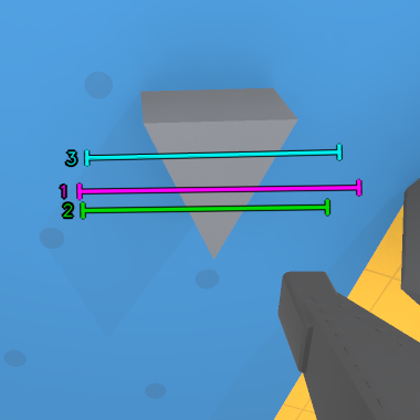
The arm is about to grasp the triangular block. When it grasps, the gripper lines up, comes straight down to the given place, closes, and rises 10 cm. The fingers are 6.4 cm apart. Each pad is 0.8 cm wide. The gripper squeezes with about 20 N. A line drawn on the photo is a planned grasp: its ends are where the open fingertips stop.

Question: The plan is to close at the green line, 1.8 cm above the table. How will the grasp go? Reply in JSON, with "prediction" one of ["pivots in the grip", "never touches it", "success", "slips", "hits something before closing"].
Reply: {"prediction": "success"}
